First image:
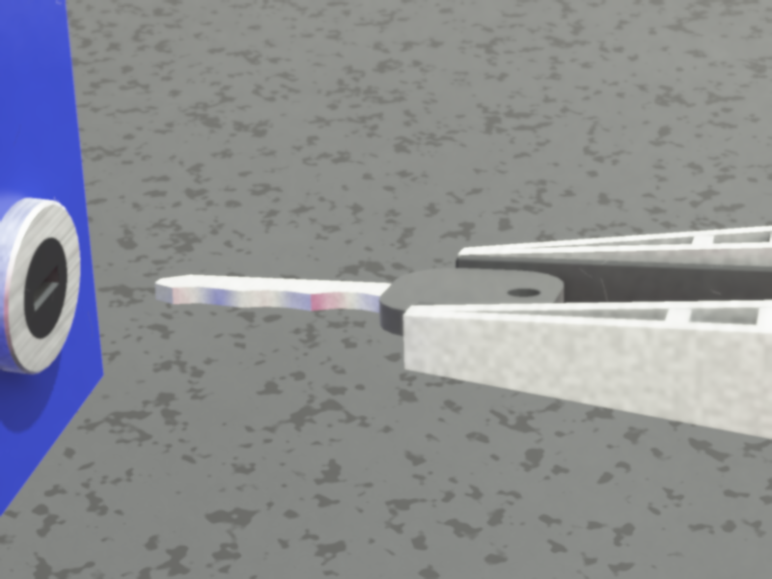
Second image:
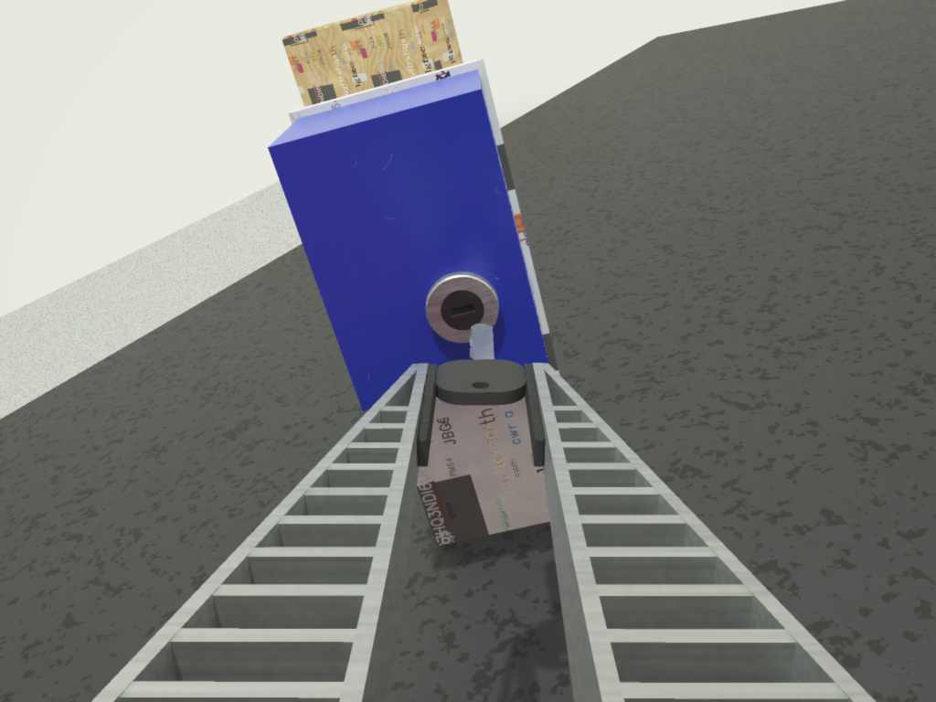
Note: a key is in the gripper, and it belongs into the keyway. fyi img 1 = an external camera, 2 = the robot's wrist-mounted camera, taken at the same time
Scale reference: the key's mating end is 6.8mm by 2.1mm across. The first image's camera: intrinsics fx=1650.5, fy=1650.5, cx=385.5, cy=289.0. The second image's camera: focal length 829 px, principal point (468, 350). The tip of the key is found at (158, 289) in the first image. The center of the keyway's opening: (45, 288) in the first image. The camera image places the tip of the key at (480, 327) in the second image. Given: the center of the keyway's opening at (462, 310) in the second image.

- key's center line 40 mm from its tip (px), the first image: (471, 303)
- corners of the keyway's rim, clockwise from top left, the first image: (56, 264), (58, 283), (34, 311), (32, 293)
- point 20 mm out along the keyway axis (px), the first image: (198, 307)
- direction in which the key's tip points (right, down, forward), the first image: [-0.97, -0.04, 0.25]
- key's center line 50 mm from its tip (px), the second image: (480, 398)
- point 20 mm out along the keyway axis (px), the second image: (462, 338)
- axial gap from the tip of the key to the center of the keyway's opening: 0.0129 m
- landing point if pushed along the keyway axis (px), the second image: (479, 309)
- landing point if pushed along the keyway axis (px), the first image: (62, 277)
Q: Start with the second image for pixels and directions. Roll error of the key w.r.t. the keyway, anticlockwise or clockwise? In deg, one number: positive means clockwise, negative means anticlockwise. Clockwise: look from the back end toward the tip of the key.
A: 14.2
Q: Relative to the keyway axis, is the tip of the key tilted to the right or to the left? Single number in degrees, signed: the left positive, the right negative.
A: -1.1
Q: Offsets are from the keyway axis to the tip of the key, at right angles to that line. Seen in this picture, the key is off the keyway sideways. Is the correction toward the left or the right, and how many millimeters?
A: Toward the left, 4.9 mm
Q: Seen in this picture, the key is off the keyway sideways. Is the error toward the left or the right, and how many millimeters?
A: Toward the right, 4.9 mm
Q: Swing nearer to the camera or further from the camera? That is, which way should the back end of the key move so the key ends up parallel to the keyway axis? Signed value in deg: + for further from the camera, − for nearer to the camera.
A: 4.9
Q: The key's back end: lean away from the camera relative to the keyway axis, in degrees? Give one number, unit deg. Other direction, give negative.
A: -4.9
